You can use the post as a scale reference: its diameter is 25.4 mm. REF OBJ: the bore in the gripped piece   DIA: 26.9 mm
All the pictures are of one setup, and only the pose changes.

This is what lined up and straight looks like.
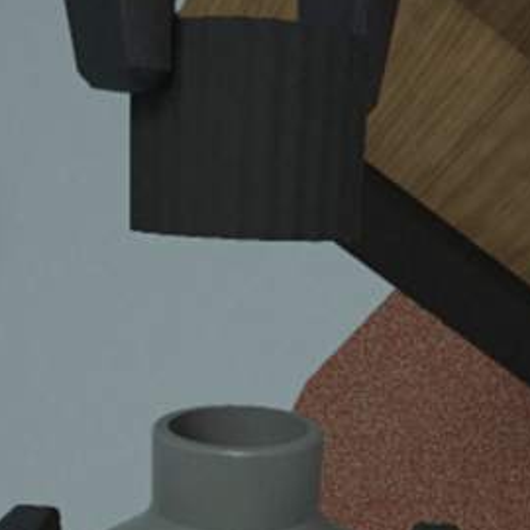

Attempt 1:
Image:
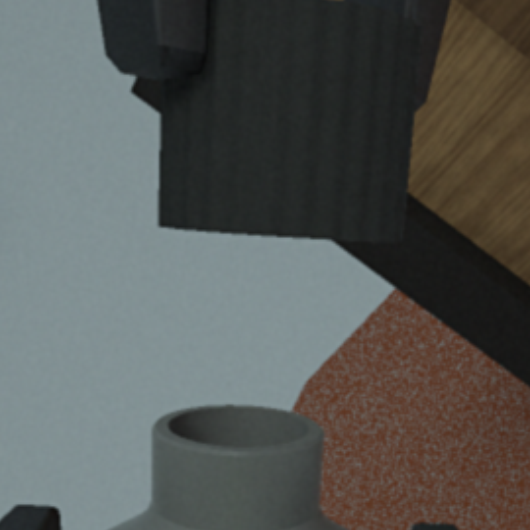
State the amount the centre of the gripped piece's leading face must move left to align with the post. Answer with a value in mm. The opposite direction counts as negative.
4.7
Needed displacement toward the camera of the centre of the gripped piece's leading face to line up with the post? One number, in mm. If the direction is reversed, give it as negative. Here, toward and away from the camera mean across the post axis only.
-7.6
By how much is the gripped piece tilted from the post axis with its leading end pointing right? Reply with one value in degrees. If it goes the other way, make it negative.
-1

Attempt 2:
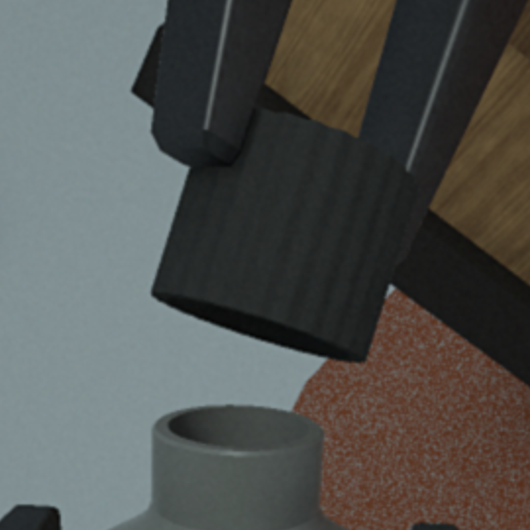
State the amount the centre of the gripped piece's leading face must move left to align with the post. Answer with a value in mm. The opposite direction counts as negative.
2.3
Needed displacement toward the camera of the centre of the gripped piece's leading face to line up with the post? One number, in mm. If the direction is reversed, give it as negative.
-2.3
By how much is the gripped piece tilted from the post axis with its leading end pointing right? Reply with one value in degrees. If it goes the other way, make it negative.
-15

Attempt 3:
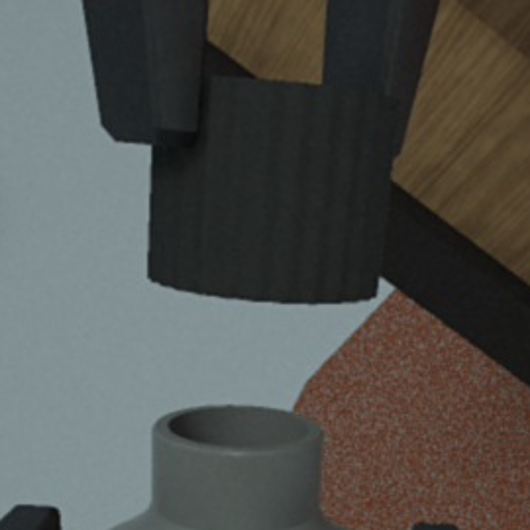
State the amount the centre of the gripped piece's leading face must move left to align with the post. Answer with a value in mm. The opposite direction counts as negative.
2.7
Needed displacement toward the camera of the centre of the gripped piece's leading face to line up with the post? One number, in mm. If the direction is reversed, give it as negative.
-3.1
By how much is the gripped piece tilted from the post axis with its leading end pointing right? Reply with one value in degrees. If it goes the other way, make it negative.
-2

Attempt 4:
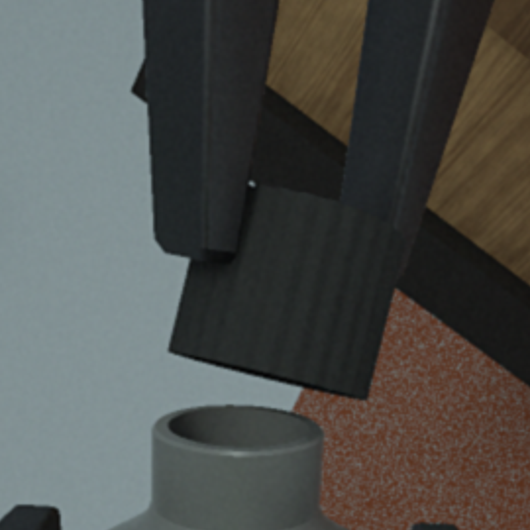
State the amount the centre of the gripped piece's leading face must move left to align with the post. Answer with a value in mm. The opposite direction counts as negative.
4.1
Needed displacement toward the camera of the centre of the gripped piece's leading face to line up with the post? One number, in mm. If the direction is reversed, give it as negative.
6.7
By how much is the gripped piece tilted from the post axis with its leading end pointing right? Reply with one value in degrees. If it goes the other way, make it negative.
-12

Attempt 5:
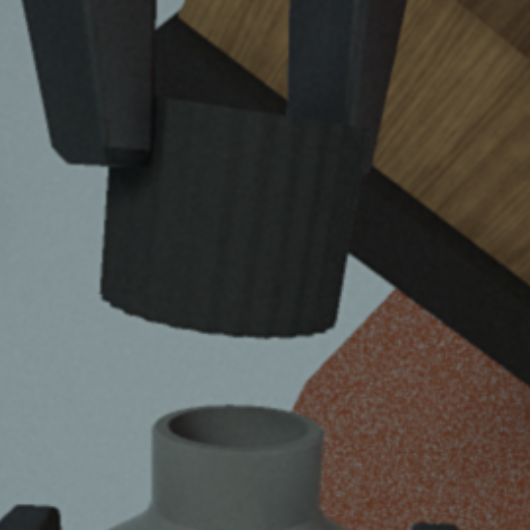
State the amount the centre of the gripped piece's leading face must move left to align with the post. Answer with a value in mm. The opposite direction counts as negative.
-3.1
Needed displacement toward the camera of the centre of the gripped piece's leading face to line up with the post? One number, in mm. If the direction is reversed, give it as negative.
-6.7
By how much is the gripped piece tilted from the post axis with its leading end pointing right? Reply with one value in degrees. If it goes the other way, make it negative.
-5

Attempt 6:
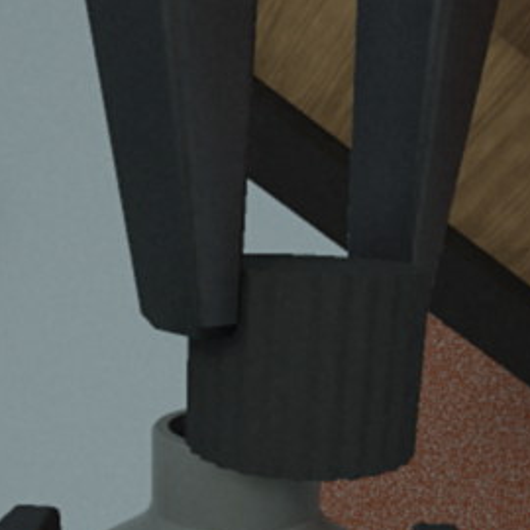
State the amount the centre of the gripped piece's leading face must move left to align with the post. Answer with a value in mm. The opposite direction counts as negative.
8.8
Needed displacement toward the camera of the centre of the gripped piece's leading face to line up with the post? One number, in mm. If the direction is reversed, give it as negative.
-7.8
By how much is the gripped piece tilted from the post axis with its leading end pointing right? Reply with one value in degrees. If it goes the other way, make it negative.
0
